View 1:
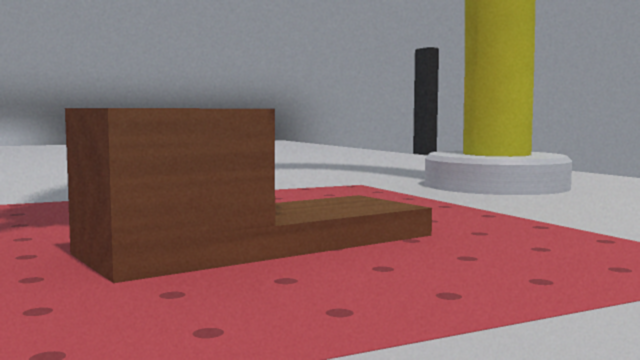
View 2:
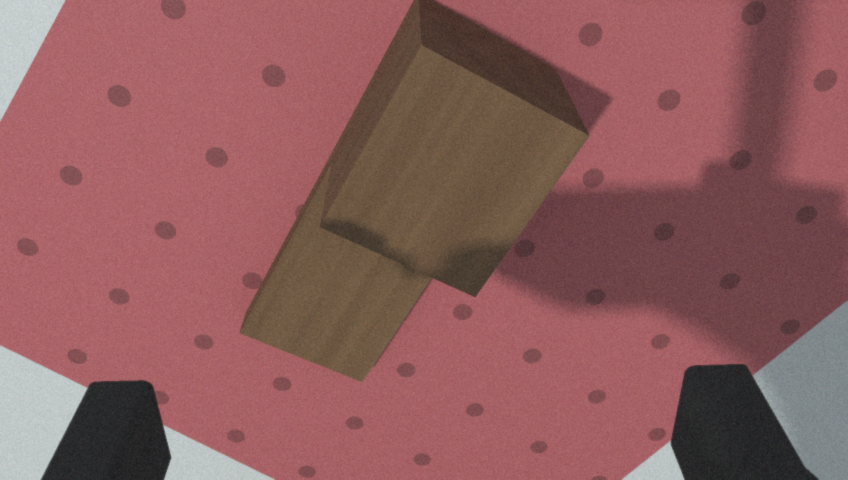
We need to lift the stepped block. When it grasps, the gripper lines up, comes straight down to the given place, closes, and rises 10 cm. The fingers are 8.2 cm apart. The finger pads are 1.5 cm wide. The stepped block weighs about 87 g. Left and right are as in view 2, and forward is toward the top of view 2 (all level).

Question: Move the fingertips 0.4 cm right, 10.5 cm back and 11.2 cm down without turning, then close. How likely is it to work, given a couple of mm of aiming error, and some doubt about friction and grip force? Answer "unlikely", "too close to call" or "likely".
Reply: unlikely

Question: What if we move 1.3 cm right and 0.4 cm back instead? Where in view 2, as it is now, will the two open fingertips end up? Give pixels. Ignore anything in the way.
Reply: (246, 438) and (749, 424)

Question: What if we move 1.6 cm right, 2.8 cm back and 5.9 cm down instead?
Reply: (313, 333) and (651, 324)

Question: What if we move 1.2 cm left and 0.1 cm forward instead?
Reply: (89, 419) and (604, 404)

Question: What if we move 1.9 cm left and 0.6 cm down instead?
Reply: (55, 398) and (551, 384)

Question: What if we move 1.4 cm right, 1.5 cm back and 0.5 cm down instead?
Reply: (263, 463) and (731, 450)

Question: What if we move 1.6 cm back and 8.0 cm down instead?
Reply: (256, 247) and (573, 239)

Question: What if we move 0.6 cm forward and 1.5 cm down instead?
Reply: (180, 336) and (656, 323)

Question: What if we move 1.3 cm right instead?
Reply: (248, 419) and (759, 405)
